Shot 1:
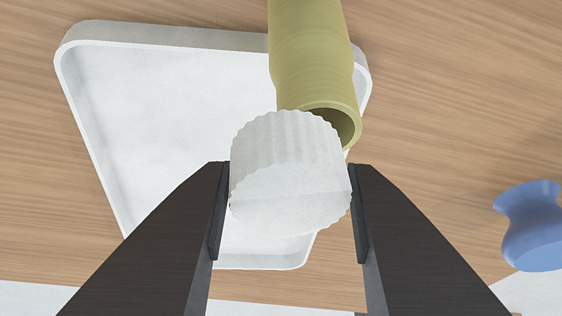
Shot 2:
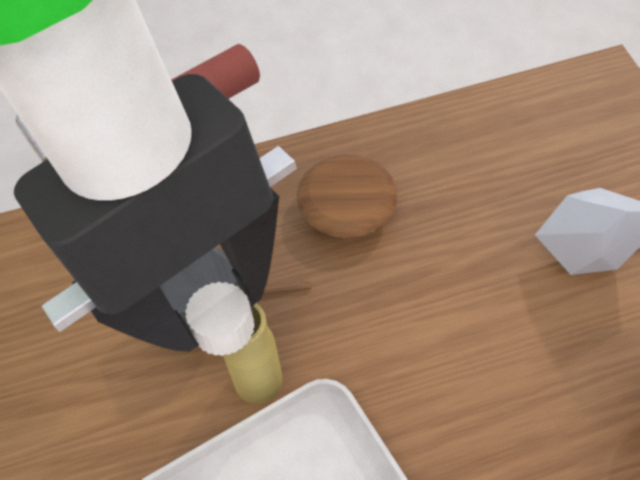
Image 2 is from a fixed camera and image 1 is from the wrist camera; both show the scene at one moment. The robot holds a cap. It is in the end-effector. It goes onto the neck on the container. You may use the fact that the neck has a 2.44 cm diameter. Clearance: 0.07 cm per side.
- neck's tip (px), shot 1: (319, 133)
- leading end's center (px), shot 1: (285, 152)
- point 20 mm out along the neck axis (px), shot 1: (327, 190)
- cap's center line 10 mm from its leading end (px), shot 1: (288, 179)
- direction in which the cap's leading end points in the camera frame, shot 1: [-0.06, -0.72, 0.69]
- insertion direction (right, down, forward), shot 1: [-0.03, -0.77, 0.63]
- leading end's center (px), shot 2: (223, 327)
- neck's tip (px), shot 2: (241, 321)
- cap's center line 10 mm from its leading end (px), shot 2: (220, 317)
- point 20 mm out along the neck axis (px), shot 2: (236, 303)
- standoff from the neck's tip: 6.4 mm
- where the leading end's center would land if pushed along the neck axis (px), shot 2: (225, 333)
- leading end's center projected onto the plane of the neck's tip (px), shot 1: (284, 134)
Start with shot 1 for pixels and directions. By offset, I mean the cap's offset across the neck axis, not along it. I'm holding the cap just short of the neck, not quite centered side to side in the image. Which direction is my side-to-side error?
Leftward.
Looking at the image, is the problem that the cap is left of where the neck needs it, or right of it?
It's left of it.
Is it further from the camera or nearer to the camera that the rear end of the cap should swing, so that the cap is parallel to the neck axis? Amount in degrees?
further, 3.9 deg
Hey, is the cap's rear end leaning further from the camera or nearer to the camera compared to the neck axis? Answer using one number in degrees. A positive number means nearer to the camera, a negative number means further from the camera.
+3.9
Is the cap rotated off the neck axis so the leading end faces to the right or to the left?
left
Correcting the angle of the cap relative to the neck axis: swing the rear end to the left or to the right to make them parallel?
left
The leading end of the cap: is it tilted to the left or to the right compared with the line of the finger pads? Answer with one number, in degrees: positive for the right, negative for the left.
-5.2
